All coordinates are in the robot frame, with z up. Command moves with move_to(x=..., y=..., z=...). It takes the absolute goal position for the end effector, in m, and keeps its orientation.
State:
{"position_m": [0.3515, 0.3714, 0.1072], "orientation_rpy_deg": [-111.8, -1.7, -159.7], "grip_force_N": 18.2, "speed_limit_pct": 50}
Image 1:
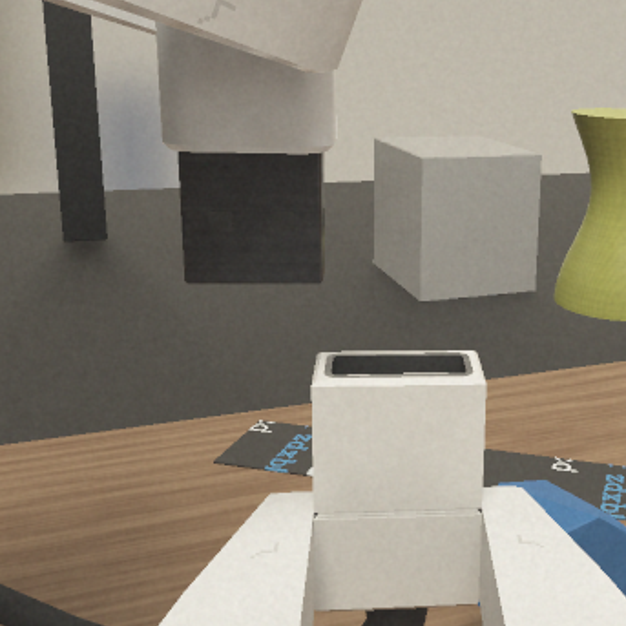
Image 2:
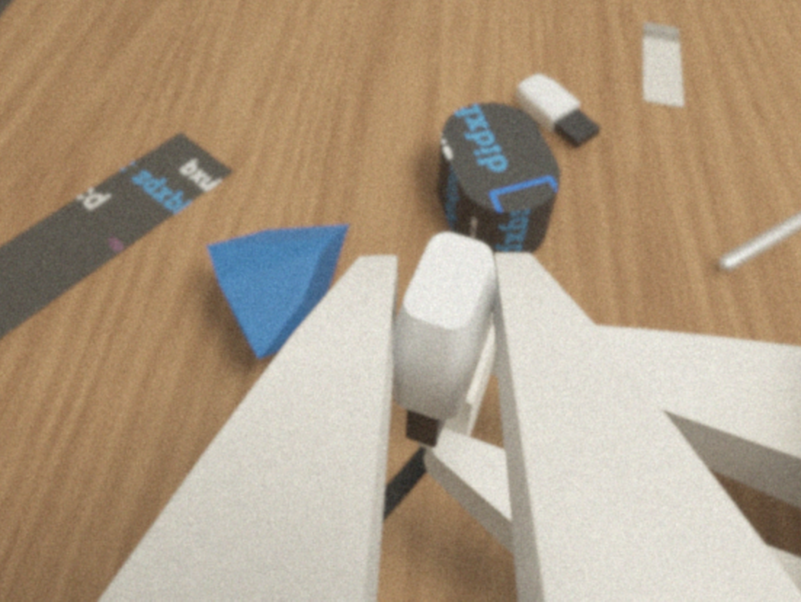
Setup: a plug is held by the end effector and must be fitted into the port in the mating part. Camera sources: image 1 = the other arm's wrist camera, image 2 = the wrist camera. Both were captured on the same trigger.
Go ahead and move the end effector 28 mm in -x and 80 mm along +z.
move_to(x=0.3235, y=0.3714, z=0.1872)
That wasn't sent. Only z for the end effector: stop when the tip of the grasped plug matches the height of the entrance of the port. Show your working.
Now at [0.3515, 0.3714, 0.1072]
Move by [0.0000, 0.0000, -0.0085]
x: 0.3515 + 0.0000 = 0.3515
y: 0.3714 + 0.0000 = 0.3714
z: 0.1072 - 0.0085 = 0.0987
So: move_to(x=0.3515, y=0.3714, z=0.0987)
